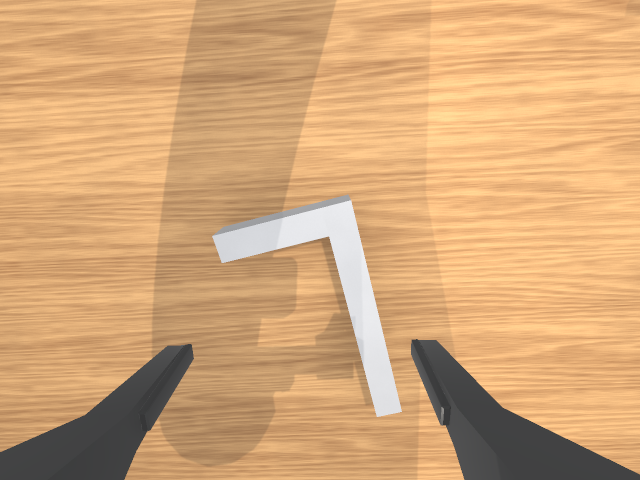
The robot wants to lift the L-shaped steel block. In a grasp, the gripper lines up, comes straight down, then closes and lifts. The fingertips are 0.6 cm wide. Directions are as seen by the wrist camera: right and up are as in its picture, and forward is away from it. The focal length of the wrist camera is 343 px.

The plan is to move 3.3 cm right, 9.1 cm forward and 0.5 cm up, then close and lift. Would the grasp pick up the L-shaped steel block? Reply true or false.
false

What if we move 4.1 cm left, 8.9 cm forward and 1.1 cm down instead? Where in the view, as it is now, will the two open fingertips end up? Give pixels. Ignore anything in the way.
(180, 322) and (306, 319)

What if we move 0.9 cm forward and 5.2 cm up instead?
(202, 210) and (404, 204)
